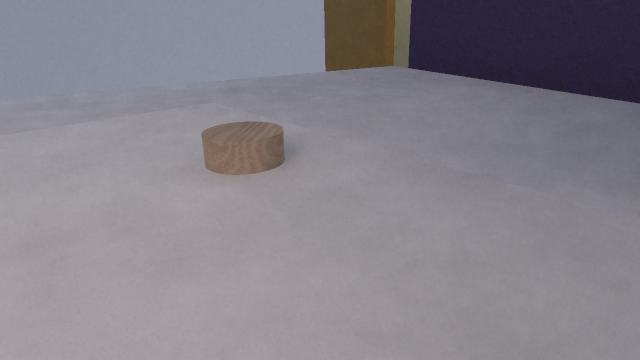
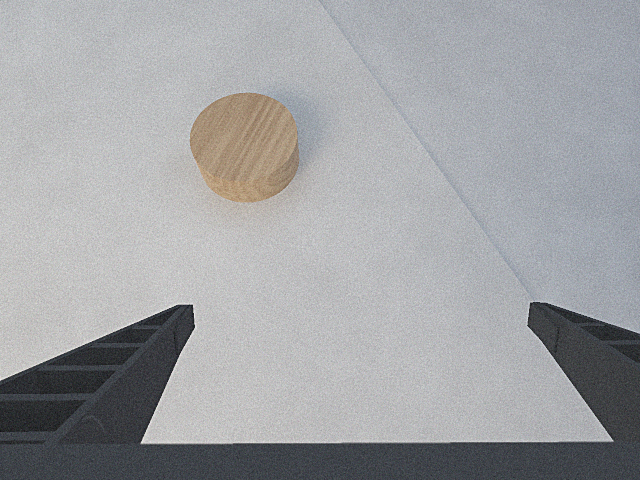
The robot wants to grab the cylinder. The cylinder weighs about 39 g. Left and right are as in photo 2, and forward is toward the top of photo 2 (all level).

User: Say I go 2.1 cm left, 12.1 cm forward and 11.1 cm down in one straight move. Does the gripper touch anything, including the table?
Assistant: Yes
